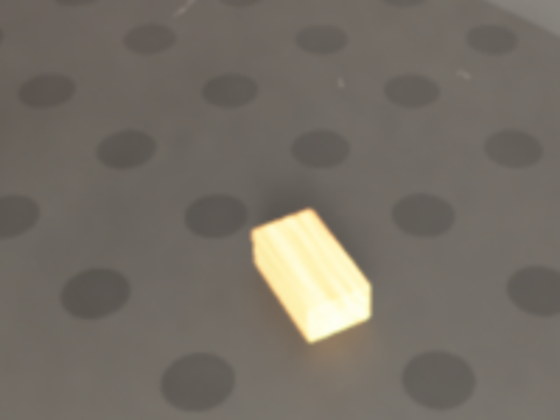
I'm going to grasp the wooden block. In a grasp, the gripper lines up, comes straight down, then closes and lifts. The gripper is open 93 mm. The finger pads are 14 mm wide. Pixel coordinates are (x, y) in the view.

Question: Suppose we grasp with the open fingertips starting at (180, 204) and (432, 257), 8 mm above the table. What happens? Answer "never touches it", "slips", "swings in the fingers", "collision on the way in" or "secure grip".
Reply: slips
